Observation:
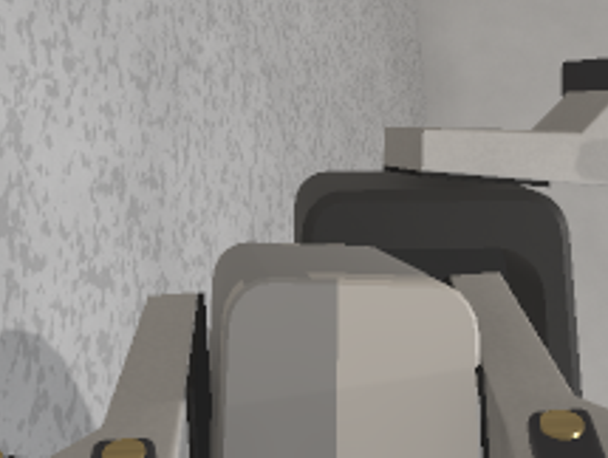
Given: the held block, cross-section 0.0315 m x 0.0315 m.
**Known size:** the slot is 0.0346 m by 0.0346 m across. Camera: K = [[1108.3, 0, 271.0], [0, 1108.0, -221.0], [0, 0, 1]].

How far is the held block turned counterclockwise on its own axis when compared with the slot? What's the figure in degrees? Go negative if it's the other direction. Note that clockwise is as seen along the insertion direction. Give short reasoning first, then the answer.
Across its tip, its midline runs from (212, 343) to (393, 348)
Matched to the slot, that would run from (212, 347) to (393, 344)
So it's rolled about 2° clockwise
=> -2

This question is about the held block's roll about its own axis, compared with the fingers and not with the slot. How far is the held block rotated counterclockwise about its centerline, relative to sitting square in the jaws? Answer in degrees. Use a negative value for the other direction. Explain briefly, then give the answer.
Across its tip, its midline runs from (212, 343) to (393, 348)
Square in the fingers, that would run from (212, 353) to (393, 338)
So it's rolled about 6° clockwise
=> -6

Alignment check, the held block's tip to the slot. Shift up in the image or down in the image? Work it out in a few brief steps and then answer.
Tip at (303, 345), slot at (445, 359)
Gap along the axis ≈ 1.7 mm
Pushed straight in, it lands at (303, 343)
Its miss has a component of 16.1 px up in the image
Scale that way ≈ 6.59 px/mm
Offset = 16.1 / 6.59 = 2.4 mm
=> down

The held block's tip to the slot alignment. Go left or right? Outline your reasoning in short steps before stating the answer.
Tip at (303, 345), slot at (445, 359)
Gap along the axis ≈ 1.7 mm
Pushed straight in, it lands at (303, 343)
Its miss has a component of 142.0 px left
Scale that way ≈ 5.96 px/mm
Offset = 142.0 / 5.96 = 23.8 mm
=> right

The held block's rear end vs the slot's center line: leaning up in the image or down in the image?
up

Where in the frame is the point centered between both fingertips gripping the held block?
(328, 358)

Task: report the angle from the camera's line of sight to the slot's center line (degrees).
14°

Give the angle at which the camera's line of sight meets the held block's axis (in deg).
10°

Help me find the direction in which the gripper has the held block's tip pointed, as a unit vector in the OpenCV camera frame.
[-0.08, 0.32, 0.95]
